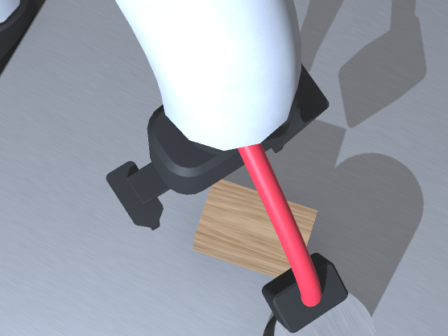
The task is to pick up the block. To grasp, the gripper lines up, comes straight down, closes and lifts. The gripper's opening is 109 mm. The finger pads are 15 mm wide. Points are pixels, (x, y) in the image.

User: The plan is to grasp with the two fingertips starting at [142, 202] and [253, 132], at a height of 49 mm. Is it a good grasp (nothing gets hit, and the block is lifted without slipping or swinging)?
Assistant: No.
